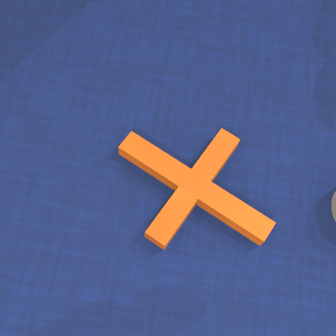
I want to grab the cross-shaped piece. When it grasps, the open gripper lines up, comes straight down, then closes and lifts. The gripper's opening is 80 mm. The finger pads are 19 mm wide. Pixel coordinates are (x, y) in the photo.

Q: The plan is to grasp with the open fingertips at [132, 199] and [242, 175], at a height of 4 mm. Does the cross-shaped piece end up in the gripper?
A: Yes
